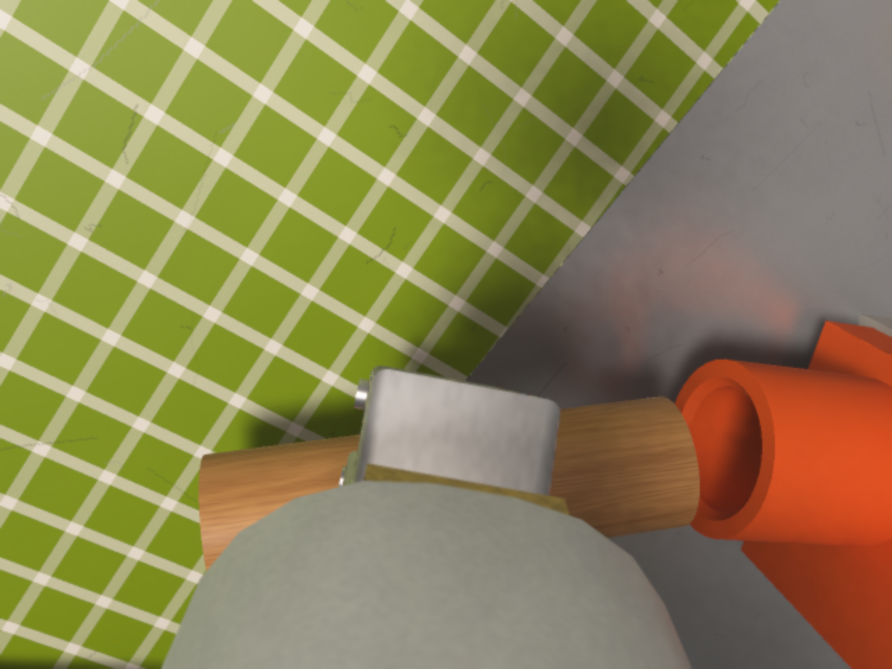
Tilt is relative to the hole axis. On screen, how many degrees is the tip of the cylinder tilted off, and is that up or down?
12°, up
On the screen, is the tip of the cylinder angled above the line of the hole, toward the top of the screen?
Yes
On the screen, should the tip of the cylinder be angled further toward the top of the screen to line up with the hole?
No
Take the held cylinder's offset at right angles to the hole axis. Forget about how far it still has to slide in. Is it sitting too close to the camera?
Yes
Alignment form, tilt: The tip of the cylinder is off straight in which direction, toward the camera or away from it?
The tip is off straight by 9° toward the camera.
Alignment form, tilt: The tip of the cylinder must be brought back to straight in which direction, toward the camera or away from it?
The tip must be brought back 9° away from the camera.
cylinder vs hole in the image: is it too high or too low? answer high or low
low
